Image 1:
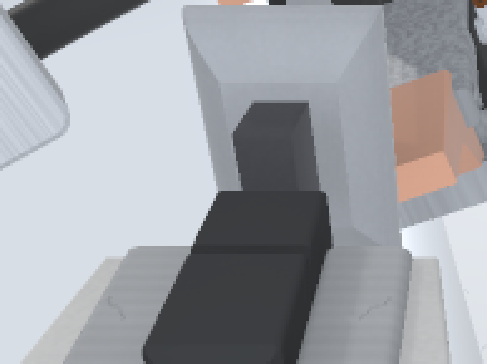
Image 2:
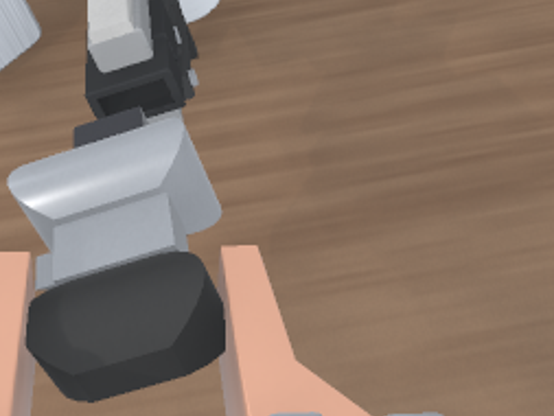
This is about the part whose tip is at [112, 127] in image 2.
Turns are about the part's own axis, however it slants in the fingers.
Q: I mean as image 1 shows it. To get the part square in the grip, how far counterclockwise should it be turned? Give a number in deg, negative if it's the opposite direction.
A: 19.2
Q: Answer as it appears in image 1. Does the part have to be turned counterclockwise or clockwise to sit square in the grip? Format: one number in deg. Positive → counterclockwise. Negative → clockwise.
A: 19.2
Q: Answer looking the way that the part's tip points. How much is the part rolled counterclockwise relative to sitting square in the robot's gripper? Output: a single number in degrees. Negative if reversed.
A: 19.2
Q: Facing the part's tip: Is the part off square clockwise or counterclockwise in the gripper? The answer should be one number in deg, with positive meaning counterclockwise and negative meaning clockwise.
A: -19.2
